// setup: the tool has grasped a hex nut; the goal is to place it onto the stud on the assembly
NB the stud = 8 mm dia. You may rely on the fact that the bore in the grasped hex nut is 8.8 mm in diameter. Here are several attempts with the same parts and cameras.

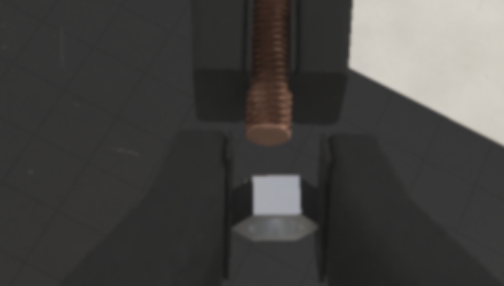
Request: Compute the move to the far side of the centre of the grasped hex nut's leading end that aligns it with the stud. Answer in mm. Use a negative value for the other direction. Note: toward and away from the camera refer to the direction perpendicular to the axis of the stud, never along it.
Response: 0.4

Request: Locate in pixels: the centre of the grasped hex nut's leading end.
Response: (274,189)

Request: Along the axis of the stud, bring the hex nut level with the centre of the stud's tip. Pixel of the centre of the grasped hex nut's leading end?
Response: (275,135)

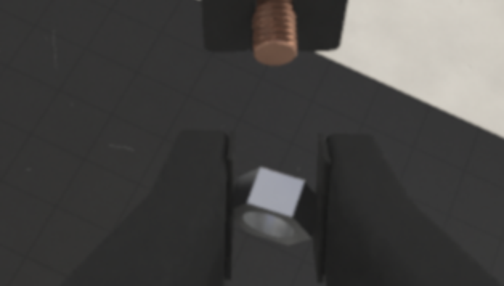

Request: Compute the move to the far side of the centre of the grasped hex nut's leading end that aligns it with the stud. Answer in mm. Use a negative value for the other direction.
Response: 1.7

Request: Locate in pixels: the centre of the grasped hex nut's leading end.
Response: (281,188)

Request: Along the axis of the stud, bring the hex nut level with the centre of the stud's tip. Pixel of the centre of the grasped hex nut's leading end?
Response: (276,49)

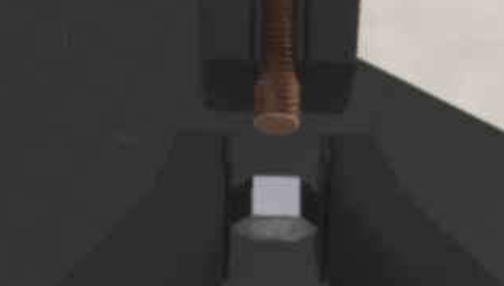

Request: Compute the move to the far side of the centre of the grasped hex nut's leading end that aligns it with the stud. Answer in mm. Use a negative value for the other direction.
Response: 0.0

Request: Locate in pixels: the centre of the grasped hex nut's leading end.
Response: (275,189)

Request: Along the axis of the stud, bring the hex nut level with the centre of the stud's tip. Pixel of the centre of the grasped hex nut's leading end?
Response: (276,126)

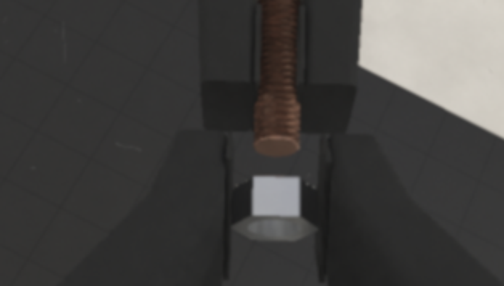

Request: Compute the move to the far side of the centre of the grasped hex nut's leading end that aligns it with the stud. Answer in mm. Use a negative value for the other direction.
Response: 0.0

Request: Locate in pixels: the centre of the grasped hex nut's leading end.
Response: (275,189)

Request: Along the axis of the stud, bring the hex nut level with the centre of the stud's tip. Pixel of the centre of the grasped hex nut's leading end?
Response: (275,148)

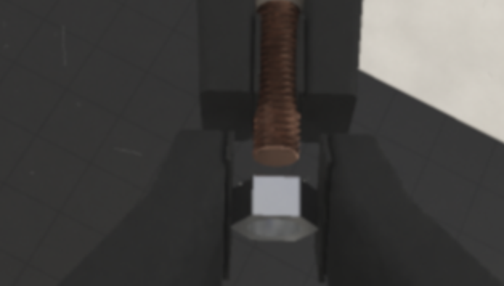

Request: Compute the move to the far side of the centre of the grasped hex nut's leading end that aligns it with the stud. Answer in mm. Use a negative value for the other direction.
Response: 0.0

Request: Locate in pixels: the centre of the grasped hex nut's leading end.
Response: (275,189)

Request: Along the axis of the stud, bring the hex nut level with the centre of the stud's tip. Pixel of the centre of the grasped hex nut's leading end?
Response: (275,158)

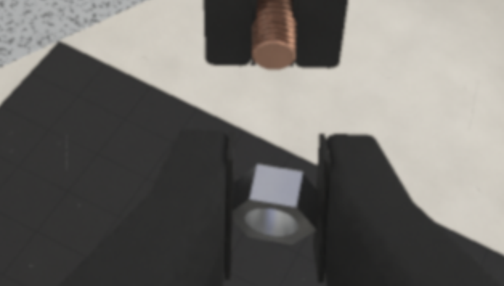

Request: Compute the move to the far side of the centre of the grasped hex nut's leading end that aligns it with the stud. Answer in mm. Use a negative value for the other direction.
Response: -1.7

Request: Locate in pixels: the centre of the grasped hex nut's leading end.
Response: (278,187)

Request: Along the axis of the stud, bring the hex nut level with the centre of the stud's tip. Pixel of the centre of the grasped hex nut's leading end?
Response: (279,63)

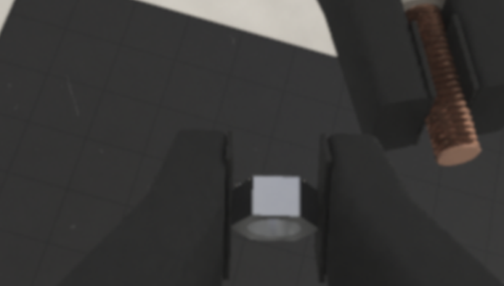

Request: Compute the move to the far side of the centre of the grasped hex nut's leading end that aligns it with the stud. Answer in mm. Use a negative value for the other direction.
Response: 9.7

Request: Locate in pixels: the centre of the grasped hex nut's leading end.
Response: (275,189)

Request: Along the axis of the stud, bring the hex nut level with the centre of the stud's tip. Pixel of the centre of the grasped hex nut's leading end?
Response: (273,180)

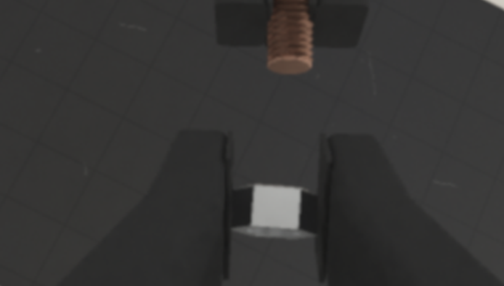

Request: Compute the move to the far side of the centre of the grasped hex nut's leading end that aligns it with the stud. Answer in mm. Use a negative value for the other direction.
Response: 2.4

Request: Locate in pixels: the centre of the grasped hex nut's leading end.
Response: (276,191)

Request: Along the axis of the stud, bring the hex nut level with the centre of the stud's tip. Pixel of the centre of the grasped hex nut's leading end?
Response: (277,62)
